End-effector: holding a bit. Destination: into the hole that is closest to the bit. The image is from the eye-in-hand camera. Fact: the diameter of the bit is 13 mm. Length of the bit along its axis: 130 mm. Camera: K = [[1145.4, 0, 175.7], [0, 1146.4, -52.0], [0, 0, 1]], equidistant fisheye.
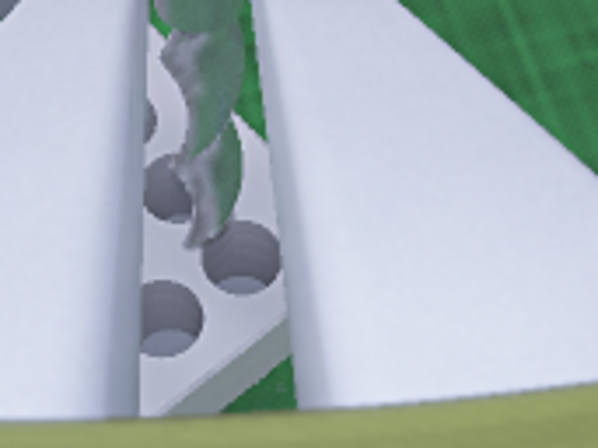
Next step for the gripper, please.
Swing the bit's back end 4° toward the viewer, pivoting on its leading end. Move the bit 0.0063 m to the right and 0.0029 m toward the viewer. Then push it straight in.
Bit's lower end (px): (209, 229)
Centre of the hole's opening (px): (242, 257)
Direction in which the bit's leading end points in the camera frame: [0.04, 0.65, 0.76]
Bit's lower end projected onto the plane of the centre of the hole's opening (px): (209, 244)
